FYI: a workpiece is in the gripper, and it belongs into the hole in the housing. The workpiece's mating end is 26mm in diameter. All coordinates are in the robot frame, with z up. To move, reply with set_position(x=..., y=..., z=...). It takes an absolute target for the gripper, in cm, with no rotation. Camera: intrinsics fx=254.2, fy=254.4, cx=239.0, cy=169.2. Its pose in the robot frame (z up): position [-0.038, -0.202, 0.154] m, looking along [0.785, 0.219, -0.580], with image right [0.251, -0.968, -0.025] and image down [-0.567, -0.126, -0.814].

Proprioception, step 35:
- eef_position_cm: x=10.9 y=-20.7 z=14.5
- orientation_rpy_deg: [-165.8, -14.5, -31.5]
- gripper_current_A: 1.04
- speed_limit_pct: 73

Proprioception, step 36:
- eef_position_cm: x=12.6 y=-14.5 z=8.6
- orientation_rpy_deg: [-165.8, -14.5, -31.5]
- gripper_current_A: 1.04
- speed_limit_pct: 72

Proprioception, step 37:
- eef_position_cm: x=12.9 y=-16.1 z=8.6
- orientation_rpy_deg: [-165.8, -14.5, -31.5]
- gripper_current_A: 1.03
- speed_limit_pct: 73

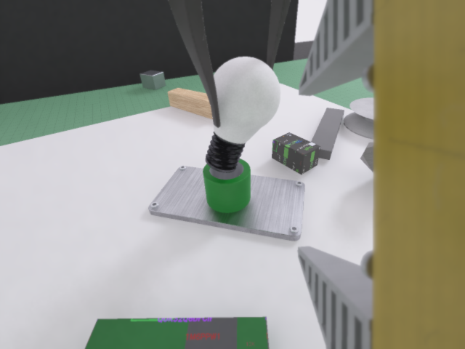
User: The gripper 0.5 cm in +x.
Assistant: set_position(x=13.4, y=-16.1, z=8.6)
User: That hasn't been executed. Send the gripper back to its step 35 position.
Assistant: set_position(x=10.9, y=-20.7, z=14.5)
